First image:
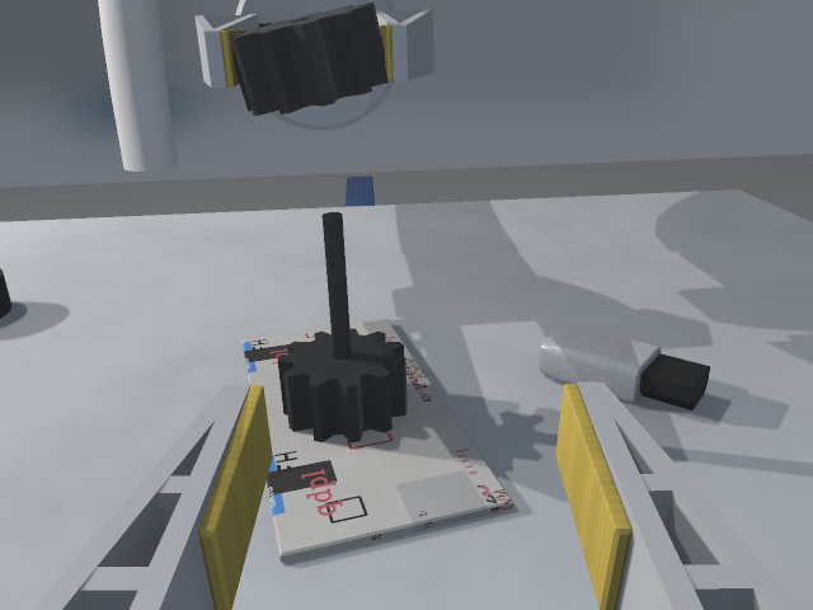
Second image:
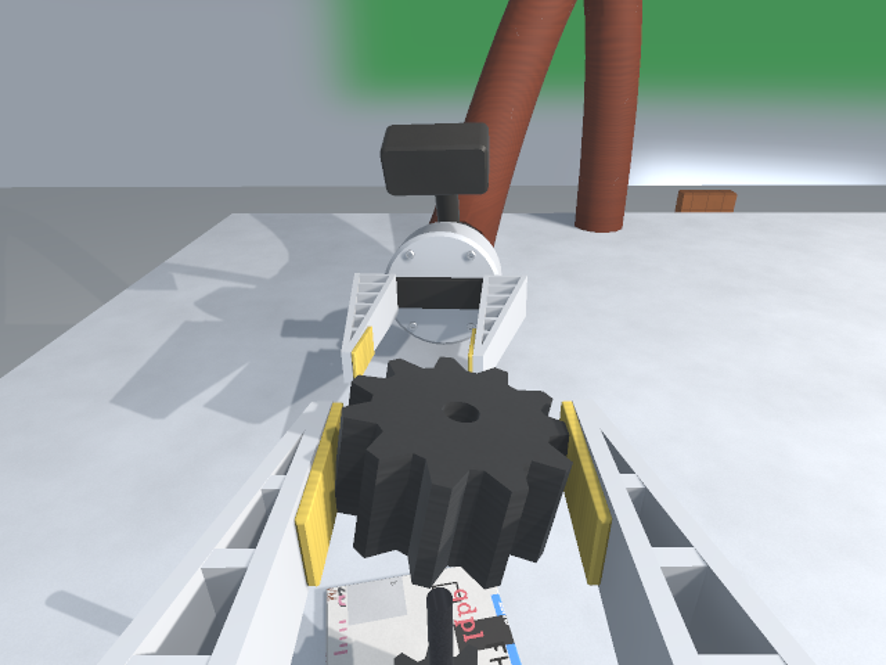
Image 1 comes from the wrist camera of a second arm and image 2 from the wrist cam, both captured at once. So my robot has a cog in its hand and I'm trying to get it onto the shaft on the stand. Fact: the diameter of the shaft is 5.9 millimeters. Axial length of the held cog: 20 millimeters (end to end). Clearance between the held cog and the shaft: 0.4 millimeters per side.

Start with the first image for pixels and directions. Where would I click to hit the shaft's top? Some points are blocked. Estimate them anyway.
[332, 214]
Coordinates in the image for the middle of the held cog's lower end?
[319, 94]
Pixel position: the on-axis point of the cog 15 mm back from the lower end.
[305, 38]
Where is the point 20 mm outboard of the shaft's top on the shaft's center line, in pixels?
[327, 145]
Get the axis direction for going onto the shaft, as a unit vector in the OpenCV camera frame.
[0.03, 0.92, 0.39]
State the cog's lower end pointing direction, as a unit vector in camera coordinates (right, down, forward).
[0.20, 0.87, 0.45]
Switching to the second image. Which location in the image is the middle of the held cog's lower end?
[442, 499]
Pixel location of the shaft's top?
[439, 598]
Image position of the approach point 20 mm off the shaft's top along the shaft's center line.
[437, 534]
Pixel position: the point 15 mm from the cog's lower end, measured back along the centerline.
[456, 433]
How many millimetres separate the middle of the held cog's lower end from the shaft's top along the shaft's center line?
33.6 mm
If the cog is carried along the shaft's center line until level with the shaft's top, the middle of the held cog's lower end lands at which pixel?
[444, 614]
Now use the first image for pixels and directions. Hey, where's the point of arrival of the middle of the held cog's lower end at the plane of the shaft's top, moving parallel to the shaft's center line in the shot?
[328, 211]
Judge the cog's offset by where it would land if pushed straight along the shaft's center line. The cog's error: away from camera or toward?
Away from the camera.
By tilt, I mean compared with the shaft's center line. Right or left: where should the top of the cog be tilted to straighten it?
right
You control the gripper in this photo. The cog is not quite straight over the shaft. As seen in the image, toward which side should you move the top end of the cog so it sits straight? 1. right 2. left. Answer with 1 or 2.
1
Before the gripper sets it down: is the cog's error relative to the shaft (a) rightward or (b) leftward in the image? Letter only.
b
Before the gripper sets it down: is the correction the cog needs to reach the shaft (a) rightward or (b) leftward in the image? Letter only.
a
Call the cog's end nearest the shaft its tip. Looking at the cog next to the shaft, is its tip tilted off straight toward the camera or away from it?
Its tip is tilted off away from the camera.
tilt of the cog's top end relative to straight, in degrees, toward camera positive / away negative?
+3°
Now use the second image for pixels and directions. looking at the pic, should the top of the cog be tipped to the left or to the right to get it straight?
left
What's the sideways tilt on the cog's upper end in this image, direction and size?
Right, 10°
